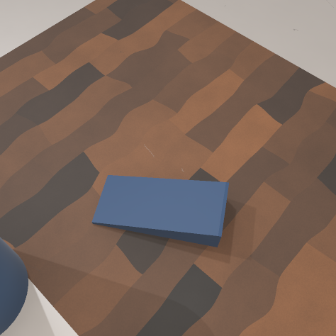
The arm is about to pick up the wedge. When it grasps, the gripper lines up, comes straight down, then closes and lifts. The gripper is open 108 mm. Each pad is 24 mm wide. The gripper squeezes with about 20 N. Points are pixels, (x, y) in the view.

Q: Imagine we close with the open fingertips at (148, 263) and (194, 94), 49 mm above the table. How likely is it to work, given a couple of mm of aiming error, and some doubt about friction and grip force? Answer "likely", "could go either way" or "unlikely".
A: unlikely
